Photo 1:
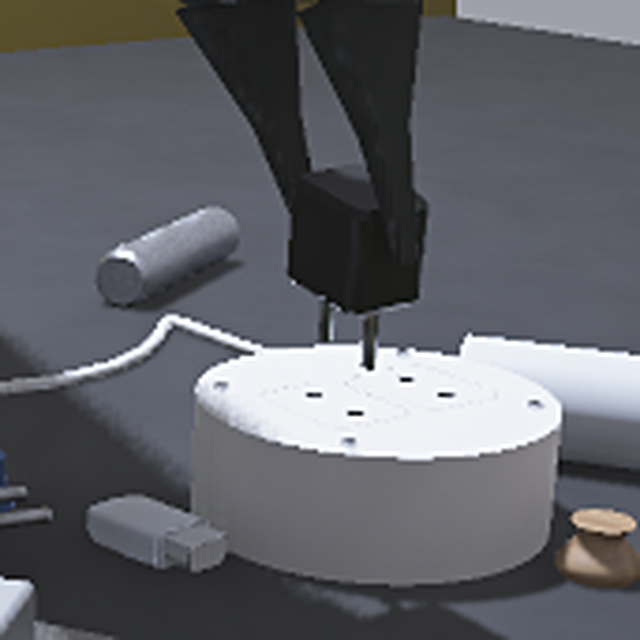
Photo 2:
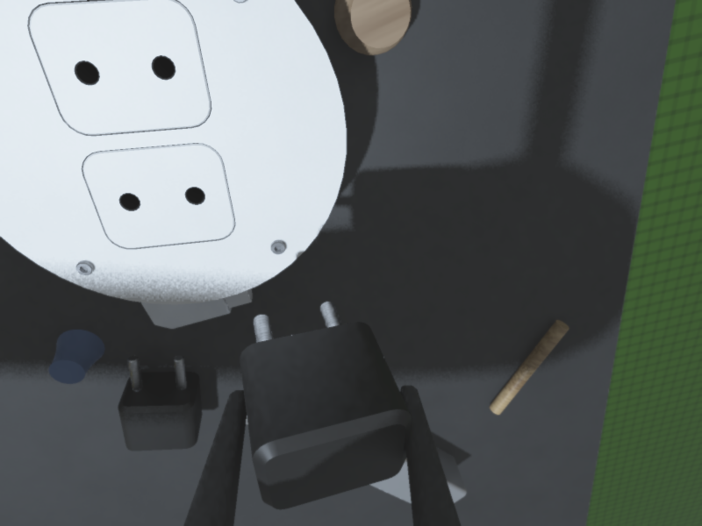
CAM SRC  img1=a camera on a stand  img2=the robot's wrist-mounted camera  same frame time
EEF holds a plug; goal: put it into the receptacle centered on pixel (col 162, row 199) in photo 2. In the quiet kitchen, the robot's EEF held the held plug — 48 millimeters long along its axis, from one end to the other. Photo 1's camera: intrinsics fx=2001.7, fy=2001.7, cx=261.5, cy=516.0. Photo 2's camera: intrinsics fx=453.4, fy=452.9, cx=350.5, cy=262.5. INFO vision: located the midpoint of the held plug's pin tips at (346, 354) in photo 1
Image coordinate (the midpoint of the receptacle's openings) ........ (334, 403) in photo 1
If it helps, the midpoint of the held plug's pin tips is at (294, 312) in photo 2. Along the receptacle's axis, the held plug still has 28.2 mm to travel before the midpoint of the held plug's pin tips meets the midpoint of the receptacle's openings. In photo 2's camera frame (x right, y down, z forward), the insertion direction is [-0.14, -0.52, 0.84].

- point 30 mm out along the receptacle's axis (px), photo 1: (340, 305)
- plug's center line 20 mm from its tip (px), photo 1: (352, 286)
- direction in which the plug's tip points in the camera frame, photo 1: [-0.06, 0.86, 0.51]
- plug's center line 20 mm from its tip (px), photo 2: (309, 365)
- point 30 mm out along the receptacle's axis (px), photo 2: (136, 248)
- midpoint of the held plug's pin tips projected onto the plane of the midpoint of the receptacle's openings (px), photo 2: (291, 261)
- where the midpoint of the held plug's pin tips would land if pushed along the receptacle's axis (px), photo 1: (340, 452)
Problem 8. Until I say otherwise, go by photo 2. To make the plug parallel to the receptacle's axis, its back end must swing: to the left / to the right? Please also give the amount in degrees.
10° left
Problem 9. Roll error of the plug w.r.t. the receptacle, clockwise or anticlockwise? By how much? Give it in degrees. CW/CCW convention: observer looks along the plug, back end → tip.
1° clockwise
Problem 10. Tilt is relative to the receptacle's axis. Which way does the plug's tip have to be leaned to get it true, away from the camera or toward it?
Away
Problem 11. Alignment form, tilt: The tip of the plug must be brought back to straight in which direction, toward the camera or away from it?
The tip must be brought back 2° away from the camera.
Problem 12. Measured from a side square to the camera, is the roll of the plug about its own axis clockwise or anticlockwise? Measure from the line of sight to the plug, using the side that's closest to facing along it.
clockwise
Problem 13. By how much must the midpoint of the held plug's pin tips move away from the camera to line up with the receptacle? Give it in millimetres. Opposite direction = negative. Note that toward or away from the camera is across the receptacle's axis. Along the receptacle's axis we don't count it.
-13.3
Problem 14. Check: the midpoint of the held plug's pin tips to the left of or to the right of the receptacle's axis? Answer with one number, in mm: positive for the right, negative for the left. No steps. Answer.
42.3
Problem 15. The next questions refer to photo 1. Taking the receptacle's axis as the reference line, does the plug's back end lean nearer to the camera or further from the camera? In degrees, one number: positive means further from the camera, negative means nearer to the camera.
-10
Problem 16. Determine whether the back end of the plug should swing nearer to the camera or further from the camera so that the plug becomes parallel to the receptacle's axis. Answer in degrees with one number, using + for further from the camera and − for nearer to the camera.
10
